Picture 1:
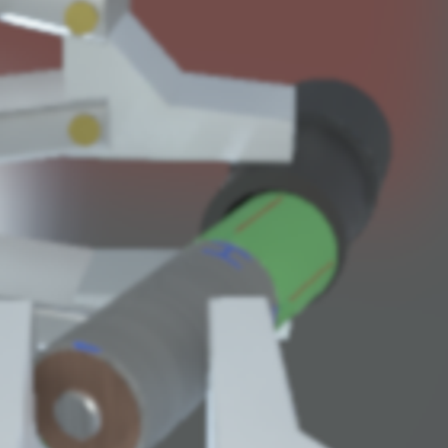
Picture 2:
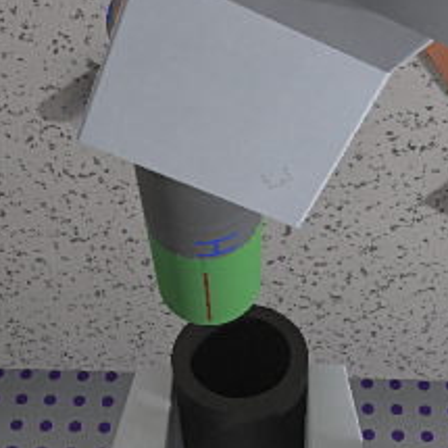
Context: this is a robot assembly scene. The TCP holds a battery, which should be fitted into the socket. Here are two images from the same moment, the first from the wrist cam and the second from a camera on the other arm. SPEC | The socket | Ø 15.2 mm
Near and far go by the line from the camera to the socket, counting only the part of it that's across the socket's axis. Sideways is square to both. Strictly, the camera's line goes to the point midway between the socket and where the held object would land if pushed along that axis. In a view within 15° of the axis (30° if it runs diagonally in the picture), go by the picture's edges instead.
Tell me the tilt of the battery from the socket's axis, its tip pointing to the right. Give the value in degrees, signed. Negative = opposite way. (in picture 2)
0
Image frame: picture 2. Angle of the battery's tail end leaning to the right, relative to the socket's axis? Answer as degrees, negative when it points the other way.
0
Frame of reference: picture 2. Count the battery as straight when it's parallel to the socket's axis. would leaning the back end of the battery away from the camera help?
yes
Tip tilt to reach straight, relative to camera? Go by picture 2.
14° toward the camera.
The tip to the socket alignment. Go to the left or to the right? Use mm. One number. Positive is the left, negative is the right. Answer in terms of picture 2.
-3.6
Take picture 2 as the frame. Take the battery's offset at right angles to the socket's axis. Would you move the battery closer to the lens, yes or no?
Yes
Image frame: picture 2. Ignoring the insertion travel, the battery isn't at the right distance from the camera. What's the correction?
Bring it closer to the camera.
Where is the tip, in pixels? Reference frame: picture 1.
(284,246)
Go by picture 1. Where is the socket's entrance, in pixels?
(272,242)
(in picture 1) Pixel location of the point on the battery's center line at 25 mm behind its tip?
(196,318)
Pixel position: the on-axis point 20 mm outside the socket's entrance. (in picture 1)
(244,294)
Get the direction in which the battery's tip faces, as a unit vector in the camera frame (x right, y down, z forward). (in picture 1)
[0.46, -0.34, 0.82]
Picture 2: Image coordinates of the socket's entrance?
(239,355)
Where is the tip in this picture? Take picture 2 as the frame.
(209,280)
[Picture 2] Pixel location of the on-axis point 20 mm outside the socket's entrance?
(235,262)
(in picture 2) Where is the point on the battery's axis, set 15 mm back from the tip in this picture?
(204,223)
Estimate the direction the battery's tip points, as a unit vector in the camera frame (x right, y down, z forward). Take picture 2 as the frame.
[-0.02, 0.40, 0.92]
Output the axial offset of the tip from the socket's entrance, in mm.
12.5
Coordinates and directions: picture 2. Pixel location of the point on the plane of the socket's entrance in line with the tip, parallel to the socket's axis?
(214,336)
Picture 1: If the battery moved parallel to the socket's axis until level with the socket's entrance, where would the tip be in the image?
(299,216)
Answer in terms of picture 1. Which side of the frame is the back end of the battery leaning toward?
Left
